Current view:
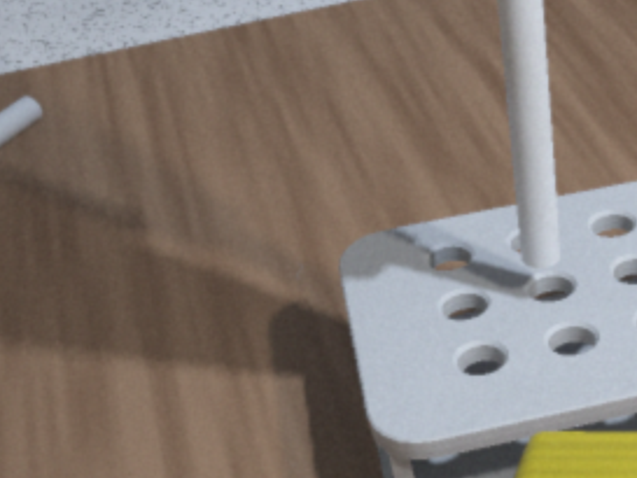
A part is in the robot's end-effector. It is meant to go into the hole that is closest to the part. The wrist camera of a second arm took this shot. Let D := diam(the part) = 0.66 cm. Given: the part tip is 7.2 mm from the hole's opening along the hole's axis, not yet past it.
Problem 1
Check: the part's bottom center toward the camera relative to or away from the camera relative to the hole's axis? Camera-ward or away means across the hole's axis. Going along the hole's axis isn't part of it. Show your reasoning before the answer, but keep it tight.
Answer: Bottom at [540, 257], hole at [550, 286]
Gap along the axis ≈ 7.2 mm
Pushed straight in, it lands at [544, 291]
Its miss has a component of 4.7 px toward the camera
Scale that way ≈ 3.39 px/mm
Offset = 4.7 / 3.39 = 1.4 mm
=> Toward

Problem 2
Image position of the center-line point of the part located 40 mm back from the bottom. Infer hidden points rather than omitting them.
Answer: [522, 35]

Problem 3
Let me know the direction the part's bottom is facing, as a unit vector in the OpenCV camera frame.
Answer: [0.04, 0.77, 0.64]
